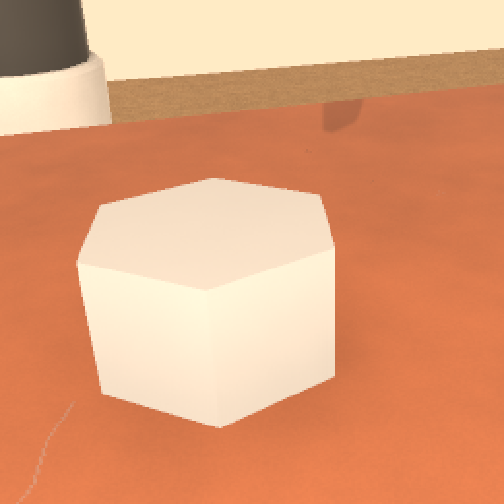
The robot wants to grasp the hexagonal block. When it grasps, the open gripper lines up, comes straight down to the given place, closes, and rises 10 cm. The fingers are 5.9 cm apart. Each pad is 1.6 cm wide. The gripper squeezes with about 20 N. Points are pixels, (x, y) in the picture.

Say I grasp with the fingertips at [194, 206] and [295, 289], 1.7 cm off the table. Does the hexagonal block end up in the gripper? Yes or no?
No
